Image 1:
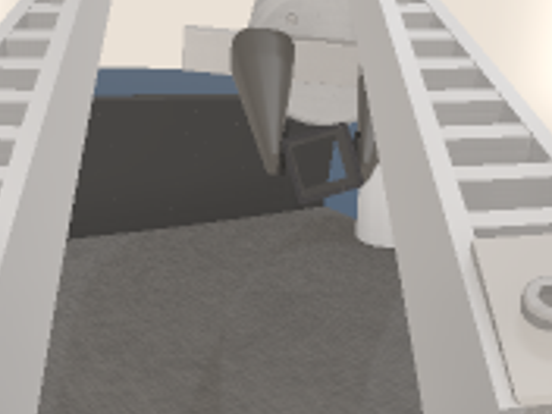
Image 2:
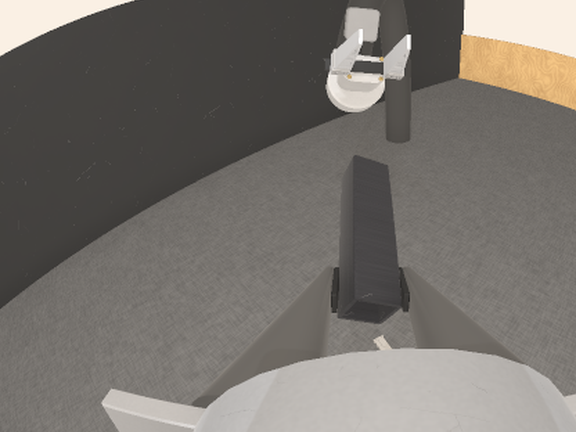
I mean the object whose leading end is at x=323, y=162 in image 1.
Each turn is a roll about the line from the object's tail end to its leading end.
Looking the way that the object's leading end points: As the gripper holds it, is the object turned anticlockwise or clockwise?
clockwise
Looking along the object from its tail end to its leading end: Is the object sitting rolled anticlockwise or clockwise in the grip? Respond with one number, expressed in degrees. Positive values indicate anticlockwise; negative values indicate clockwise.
-22
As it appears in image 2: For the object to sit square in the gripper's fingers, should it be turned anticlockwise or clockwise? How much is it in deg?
anticlockwise, 22 degrees
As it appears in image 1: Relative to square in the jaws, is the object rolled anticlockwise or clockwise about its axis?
anticlockwise
